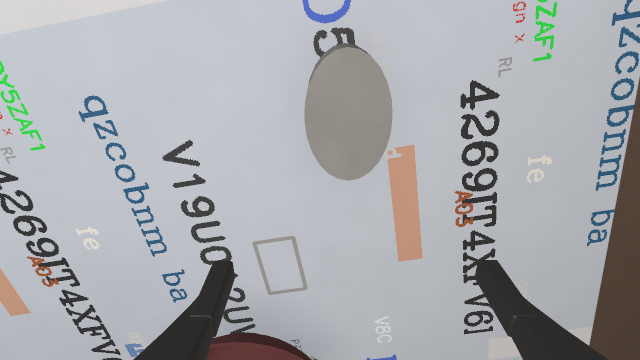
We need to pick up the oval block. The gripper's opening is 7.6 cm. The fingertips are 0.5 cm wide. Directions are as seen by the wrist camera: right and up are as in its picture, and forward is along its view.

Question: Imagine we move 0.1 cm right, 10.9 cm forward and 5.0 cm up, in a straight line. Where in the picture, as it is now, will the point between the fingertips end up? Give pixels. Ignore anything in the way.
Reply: (338, 143)

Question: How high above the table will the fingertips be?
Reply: 2.2 cm

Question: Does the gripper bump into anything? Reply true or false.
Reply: false
